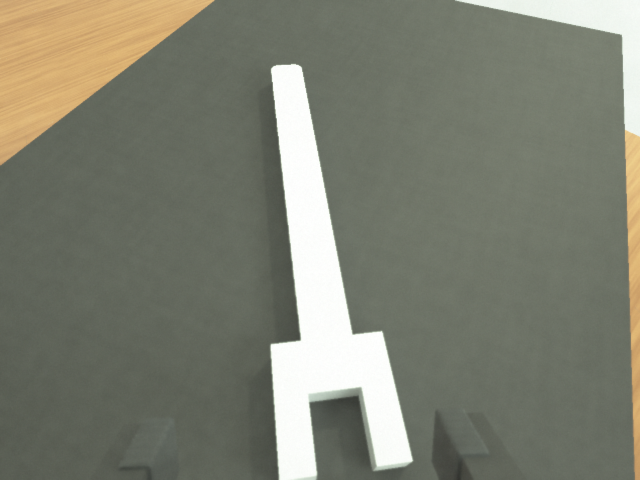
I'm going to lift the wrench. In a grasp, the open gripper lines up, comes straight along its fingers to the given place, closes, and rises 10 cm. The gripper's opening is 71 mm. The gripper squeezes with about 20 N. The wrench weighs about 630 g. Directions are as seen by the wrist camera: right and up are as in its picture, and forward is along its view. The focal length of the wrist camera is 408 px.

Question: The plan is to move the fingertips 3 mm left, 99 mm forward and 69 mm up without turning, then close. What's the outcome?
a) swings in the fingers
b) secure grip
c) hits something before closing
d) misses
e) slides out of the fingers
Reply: b
